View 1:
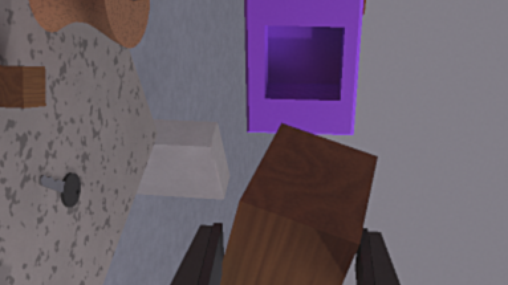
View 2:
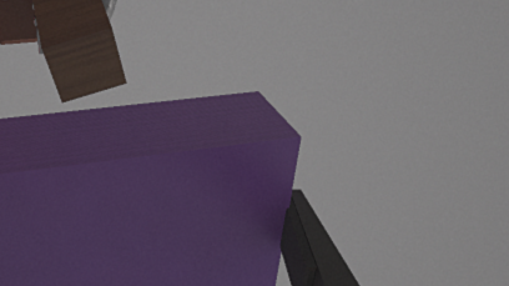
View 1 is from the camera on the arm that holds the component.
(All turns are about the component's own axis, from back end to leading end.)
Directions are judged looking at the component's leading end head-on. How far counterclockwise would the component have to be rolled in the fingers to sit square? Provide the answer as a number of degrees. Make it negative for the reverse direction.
-14

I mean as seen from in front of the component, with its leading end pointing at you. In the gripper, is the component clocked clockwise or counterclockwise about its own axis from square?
Counterclockwise

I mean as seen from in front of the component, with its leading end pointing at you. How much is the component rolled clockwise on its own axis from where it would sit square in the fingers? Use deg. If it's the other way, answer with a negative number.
-14

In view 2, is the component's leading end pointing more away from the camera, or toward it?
Toward
